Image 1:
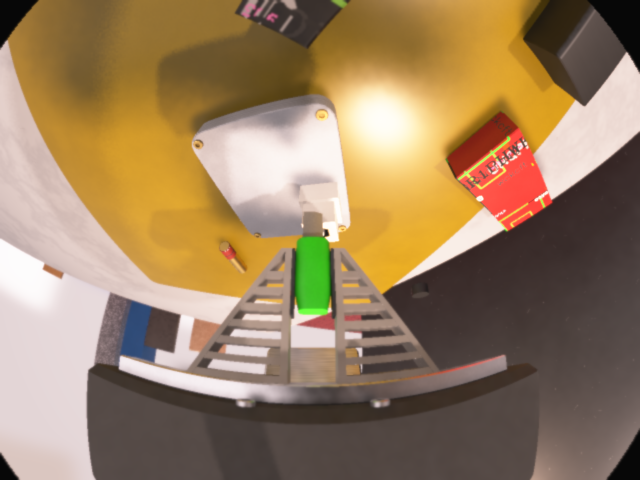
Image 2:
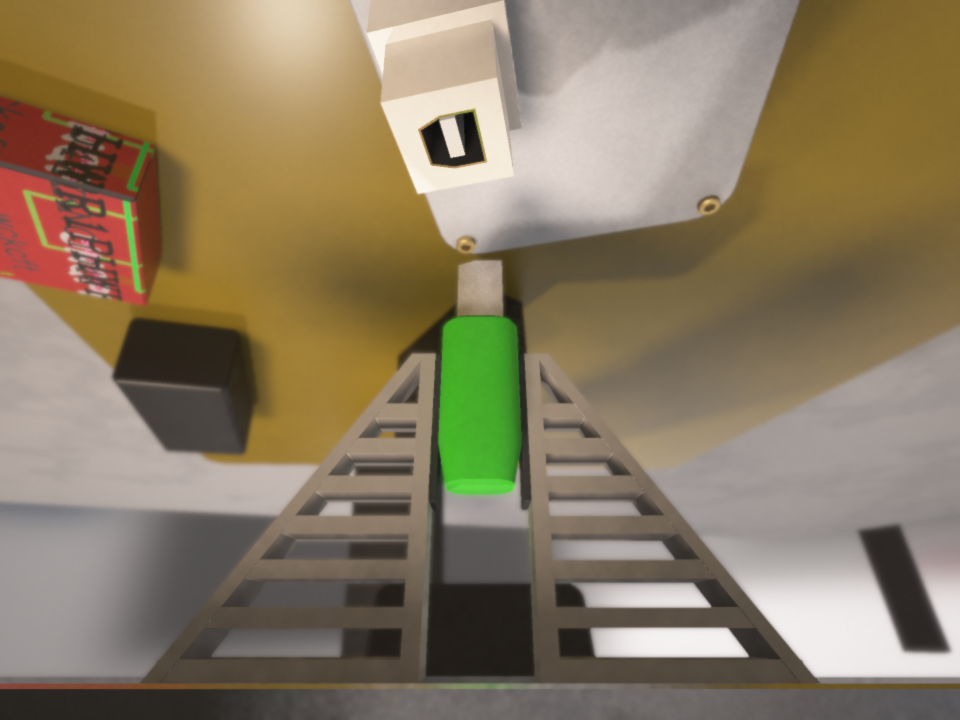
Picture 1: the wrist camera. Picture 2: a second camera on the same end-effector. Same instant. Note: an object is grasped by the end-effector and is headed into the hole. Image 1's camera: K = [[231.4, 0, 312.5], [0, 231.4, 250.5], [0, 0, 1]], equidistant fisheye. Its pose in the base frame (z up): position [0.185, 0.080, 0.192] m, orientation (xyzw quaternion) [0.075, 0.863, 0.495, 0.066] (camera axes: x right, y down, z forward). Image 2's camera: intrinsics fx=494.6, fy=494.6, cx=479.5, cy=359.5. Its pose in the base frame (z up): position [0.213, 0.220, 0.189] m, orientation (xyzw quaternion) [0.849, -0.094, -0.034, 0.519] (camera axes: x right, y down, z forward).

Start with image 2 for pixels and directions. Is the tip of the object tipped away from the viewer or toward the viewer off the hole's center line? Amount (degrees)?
Away, 1°
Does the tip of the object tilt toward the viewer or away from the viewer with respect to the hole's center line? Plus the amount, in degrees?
Away, 1°
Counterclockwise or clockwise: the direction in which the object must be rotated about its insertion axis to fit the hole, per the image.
counterclockwise
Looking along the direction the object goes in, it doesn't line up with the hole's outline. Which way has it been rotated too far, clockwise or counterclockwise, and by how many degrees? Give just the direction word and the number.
clockwise 11
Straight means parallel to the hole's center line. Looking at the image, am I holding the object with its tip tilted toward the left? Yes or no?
No
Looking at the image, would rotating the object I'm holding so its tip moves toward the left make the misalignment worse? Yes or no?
No
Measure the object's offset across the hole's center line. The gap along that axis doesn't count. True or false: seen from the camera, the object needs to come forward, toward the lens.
True
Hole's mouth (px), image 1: [320, 233]
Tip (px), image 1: [312, 217]
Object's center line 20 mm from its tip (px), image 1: [312, 263]
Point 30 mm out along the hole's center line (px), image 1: [319, 291]
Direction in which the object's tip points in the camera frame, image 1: [0.00, -0.88, 0.48]
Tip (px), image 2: [480, 274]
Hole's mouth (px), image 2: [452, 142]
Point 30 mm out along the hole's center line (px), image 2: [456, 319]
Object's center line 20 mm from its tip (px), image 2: [480, 375]
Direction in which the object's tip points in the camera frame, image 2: [0.00, -0.88, 0.48]
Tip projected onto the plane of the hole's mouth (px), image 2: [478, 241]
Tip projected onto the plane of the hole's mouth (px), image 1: [313, 203]
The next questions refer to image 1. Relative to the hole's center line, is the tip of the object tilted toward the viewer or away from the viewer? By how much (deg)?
Toward, 1°
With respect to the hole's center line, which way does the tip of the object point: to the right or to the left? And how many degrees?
Left, 2°
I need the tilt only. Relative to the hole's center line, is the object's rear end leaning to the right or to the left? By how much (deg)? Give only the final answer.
Right, 2°
